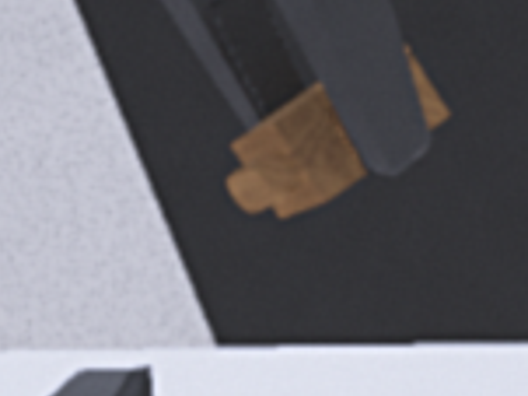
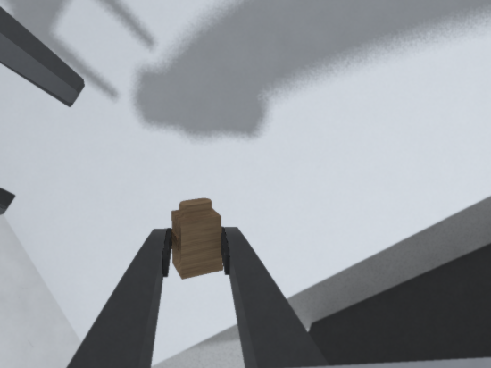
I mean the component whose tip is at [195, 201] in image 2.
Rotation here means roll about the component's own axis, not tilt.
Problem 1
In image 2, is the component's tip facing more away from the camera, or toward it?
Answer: Toward

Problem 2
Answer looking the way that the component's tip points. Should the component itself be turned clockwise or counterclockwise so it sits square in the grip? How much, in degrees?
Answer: Counterclockwise, 18.9°
